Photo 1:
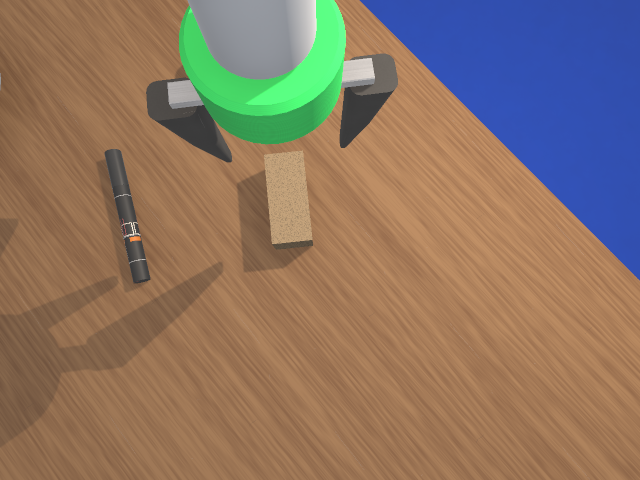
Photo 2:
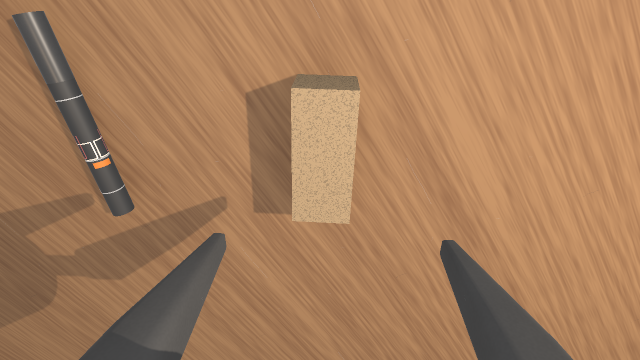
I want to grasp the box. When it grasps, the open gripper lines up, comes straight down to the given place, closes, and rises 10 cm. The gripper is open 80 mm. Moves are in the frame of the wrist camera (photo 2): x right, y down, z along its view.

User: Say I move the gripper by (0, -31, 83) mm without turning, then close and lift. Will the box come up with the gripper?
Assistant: No
